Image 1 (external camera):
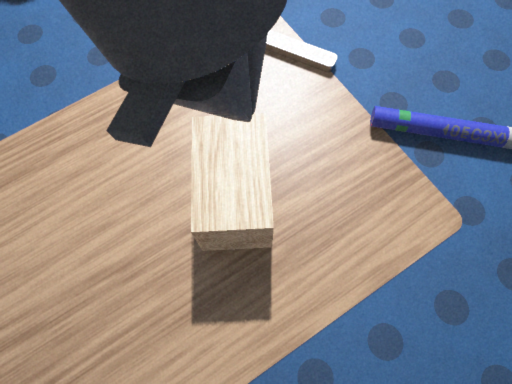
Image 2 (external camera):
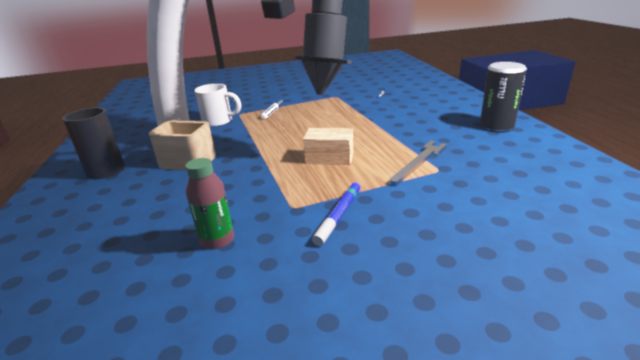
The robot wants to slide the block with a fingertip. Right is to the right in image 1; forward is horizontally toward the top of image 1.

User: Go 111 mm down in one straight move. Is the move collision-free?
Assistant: No.
